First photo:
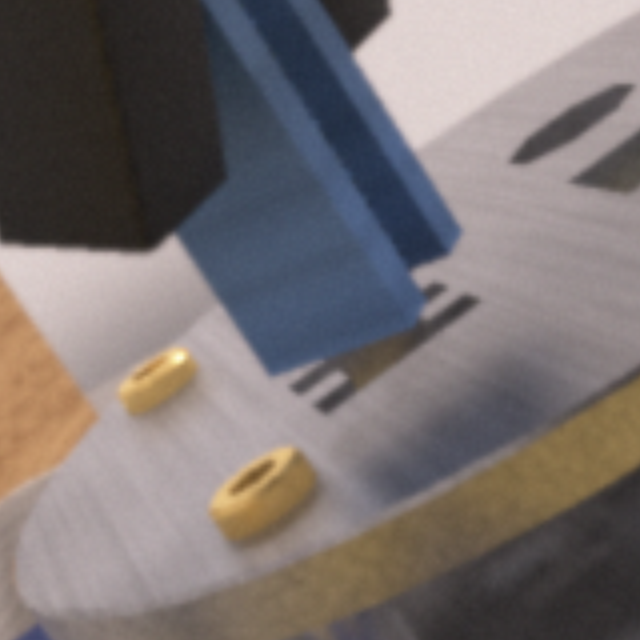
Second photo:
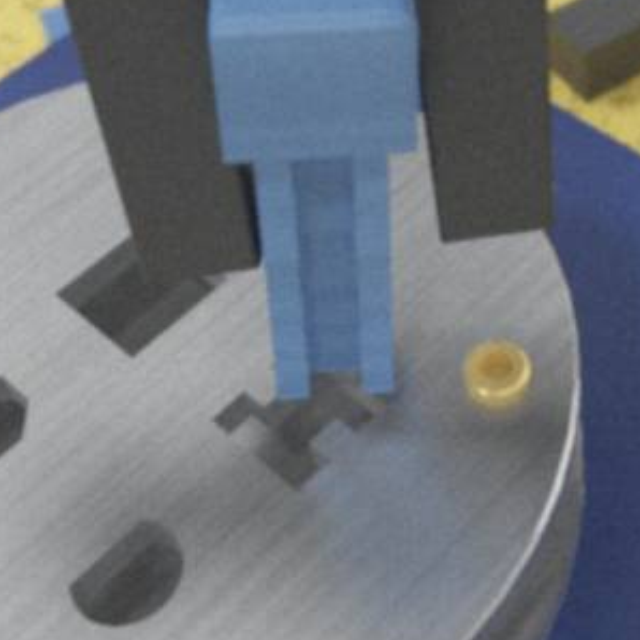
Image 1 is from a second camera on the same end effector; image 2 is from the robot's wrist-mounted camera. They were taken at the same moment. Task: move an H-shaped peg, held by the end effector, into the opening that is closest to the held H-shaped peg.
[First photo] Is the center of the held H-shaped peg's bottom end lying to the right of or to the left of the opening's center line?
Right
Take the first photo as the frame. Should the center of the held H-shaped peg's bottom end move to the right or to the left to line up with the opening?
Left
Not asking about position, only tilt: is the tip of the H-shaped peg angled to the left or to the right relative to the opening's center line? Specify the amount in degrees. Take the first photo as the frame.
1° left
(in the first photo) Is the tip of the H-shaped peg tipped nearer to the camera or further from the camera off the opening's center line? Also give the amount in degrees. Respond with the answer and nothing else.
8° further
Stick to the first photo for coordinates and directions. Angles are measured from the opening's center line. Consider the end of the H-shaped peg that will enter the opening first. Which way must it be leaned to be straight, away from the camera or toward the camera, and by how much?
Toward the camera, 8°
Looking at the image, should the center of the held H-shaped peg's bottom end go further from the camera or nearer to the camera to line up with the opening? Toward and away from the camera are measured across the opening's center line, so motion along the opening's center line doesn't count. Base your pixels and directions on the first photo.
Further
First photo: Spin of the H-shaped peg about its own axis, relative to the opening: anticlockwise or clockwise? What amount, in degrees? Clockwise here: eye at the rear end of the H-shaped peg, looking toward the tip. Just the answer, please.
41° clockwise
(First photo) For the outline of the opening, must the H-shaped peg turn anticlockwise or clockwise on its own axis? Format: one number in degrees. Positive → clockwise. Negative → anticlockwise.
-41
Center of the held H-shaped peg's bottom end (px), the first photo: (368, 303)
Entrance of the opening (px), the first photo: (382, 345)
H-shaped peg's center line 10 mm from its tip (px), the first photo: (282, 170)
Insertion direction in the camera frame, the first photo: [0.54, 0.83, 0.12]
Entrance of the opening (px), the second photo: (299, 412)
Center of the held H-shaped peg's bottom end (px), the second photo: (333, 351)
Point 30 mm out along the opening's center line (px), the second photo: (238, 203)
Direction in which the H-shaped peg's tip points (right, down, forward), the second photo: [-0.03, 0.75, 0.66]
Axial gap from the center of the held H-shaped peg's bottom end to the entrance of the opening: 3.9 mm
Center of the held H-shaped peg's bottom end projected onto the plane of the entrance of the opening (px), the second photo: (339, 375)
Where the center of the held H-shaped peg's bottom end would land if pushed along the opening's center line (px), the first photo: (403, 355)
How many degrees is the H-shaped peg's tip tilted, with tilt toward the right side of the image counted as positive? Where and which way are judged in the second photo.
-7°
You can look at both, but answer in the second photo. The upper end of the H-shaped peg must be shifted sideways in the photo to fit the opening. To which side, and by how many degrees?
Left, 7°
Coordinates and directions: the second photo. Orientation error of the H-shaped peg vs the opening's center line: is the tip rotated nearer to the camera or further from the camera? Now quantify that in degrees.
4° nearer
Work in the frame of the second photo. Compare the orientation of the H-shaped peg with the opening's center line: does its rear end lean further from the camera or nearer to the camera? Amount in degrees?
4° further
